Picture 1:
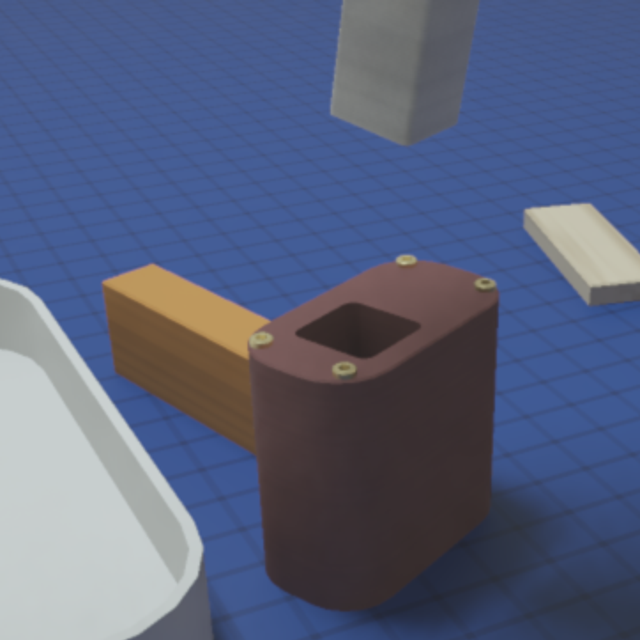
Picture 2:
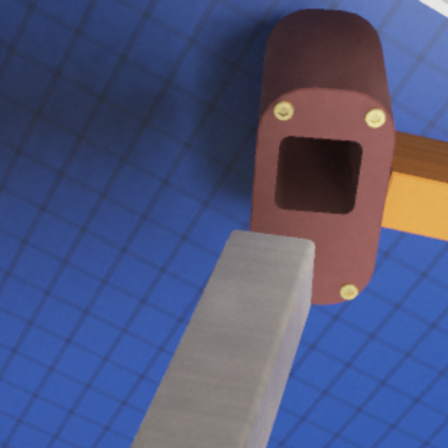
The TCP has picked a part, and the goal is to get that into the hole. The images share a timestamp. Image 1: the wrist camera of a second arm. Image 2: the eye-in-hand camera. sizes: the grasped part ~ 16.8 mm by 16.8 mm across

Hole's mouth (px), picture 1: (358, 329)
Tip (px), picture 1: (394, 117)
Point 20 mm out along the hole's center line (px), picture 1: (356, 232)
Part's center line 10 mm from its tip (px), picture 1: (402, 61)
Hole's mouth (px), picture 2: (317, 176)
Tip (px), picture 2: (270, 271)
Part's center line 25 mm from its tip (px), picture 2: (242, 344)
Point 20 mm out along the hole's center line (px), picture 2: (318, 218)
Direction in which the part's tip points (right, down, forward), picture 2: [0.25, -0.57, 0.78]
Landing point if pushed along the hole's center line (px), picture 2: (276, 170)
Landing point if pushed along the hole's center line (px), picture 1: (396, 343)
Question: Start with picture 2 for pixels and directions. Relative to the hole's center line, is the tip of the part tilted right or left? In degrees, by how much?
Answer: Right, 10°
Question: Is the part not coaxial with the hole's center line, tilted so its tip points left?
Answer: No
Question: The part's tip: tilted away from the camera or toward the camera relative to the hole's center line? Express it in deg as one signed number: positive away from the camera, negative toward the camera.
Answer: 0
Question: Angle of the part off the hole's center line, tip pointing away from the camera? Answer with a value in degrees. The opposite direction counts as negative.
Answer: 0
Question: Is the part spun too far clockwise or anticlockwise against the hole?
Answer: anticlockwise
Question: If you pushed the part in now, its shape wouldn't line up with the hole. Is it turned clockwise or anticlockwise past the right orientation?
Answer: It's turned anticlockwise past it.
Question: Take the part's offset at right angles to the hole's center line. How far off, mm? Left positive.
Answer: 10 mm
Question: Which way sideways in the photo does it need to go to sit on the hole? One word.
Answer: right
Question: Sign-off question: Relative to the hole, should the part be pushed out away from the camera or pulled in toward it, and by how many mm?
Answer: Out away from the camera, 1 mm
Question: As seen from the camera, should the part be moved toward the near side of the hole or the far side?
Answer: far
